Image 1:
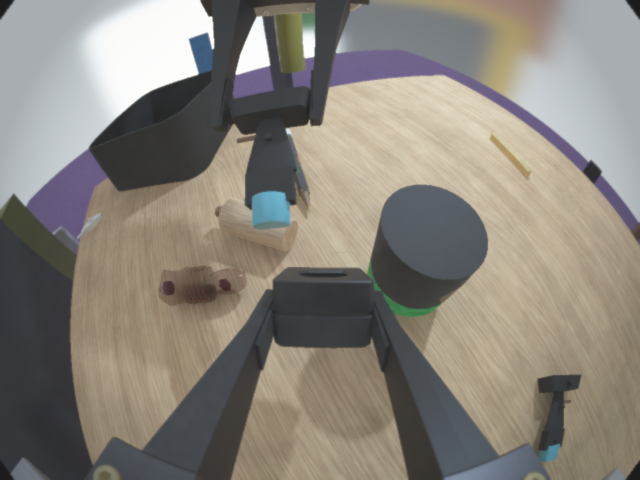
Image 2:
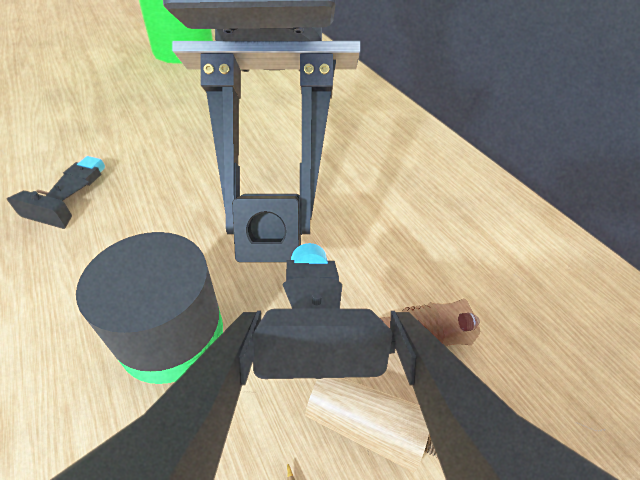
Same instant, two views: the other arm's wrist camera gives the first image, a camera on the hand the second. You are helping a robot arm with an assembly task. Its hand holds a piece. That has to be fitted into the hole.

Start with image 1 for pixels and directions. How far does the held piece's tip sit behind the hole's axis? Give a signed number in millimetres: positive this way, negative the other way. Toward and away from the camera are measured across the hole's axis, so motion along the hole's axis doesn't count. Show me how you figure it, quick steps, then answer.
Image 1: tip at (271, 226), hole at (323, 273)
Image 2: tip at (308, 258), hole at (266, 231)
Let g be the gap along the axis, d the offset away from image 1's camera, and s the offset to the right in image 1
s ≈ -21.0 mm
In image 1 it looks 19.2 mm out along the axis: 0.99 g + 0.15 d + 0.02 s = 19.2
In image 2 it looks -0.3 mm out along the axis: 0.24 g + 0.73 d + 0.64 s = -0.3
Solving: g = 18.0 mm, d = 12.1 mm
=> 12.1
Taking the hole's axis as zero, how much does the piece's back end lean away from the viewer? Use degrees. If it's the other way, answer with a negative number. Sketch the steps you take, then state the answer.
If it were straight, the piece would be seen about 92° from end-on
It's seen about 104° from end-on
Its back end leans 104 - 92 = 12° away from the viewer, so its tip points toward the viewer
=> 12
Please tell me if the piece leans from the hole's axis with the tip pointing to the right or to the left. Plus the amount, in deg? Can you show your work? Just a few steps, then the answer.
Tip at (271, 226)
50 mm back along its center line: (270, 128)
If it were straight, that would be at (276, 117)
The difference has a component of 7.1 px to the left
At about 2.08 px/mm, that's 7.1 / 2.08 = 3.4 mm
Its back end leans asin(3.4 / 50) = 4° that way, so its tip points to the right
=> 4 degrees right
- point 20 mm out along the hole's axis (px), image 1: (324, 220)
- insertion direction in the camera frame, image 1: [-0.01, 1.00, 0.02]
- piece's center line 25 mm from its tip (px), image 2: (312, 285)
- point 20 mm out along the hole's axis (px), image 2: (260, 239)
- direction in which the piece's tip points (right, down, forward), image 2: [-0.09, -0.40, 0.91]
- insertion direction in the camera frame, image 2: [0.00, -0.22, 0.97]
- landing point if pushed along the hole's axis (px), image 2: (309, 249)
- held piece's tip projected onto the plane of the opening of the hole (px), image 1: (271, 268)
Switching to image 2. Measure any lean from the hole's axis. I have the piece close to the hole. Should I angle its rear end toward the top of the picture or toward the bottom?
Top
